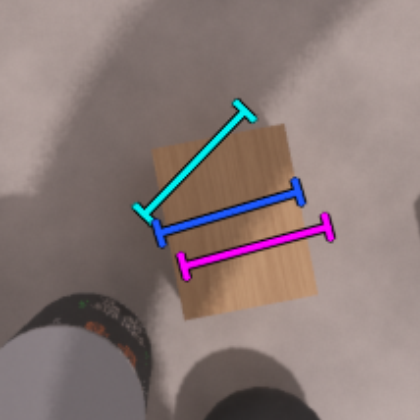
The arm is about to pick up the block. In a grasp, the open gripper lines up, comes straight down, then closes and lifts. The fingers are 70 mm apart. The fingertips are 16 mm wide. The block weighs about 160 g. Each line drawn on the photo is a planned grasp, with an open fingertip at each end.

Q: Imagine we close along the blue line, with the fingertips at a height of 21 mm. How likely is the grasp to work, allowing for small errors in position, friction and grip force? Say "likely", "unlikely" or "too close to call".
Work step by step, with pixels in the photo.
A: Open fingertips: (159, 233) and (298, 191)
Way in: clear.
The fingers overlap it by 36 mm from their tips.
Width at the pads: 62 mm
Once gripped, the pads press on it about 5° from head-on.
Weight: about 160 g
Center of mass: (231, 219), 4 mm horizontally from the middle of where it's gripped
The pads can hold that.
Answer: likely
